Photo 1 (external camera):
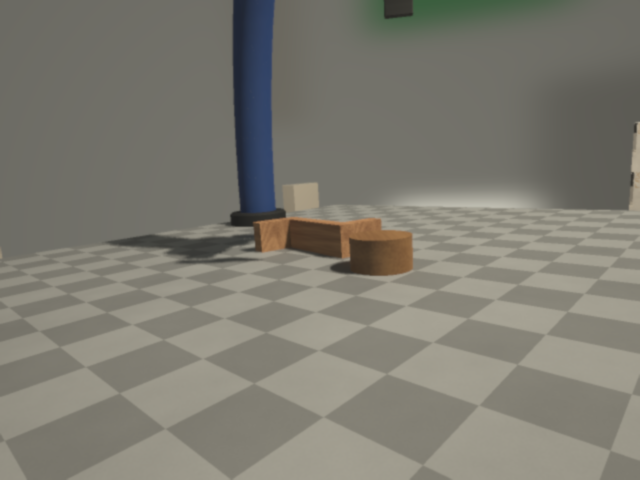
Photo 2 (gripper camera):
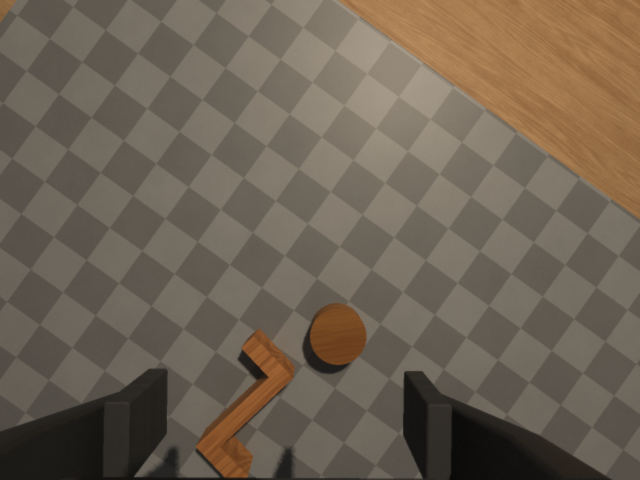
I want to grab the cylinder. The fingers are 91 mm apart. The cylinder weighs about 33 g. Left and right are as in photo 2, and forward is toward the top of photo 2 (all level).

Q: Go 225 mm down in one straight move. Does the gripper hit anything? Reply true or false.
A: true
